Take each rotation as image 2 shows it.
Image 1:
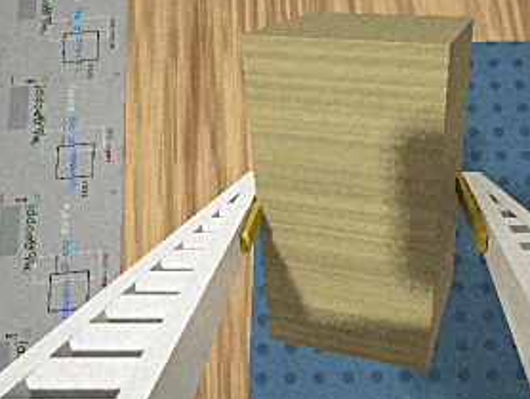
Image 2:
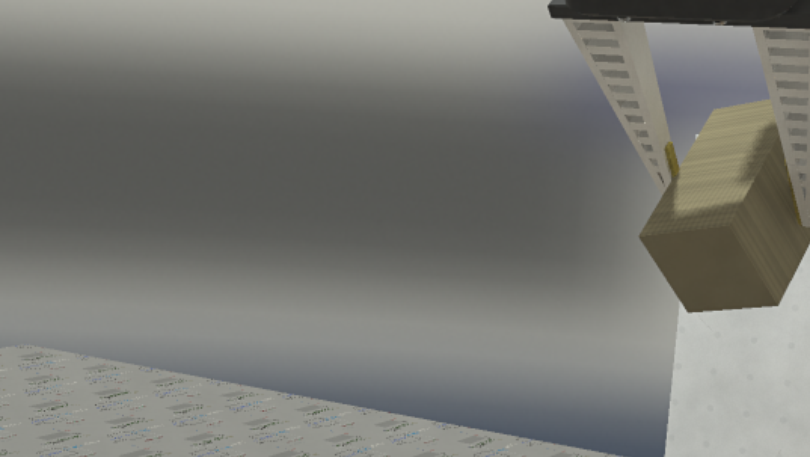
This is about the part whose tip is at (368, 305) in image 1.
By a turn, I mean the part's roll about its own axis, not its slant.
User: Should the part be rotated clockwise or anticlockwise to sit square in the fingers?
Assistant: Clockwise
